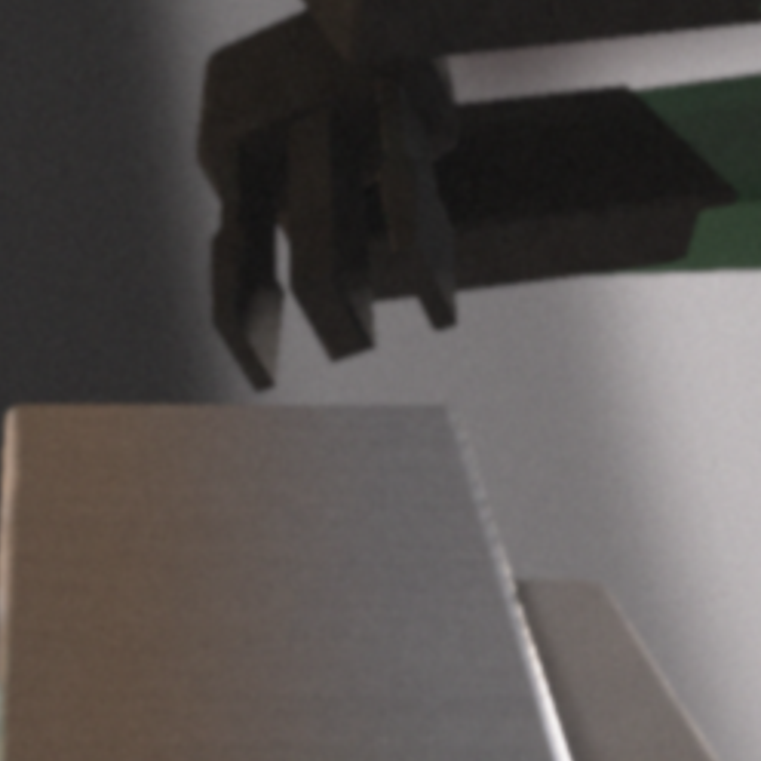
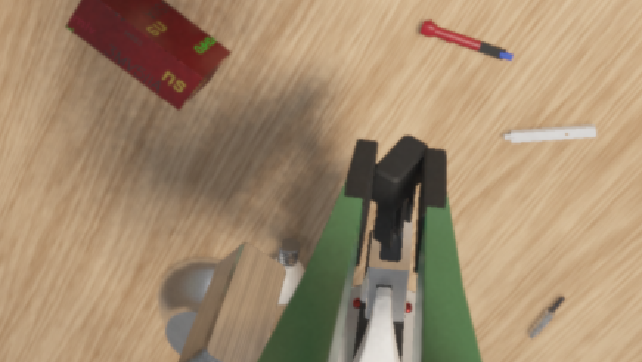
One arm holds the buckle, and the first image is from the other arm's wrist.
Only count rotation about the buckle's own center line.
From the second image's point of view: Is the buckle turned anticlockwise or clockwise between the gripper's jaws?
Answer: clockwise
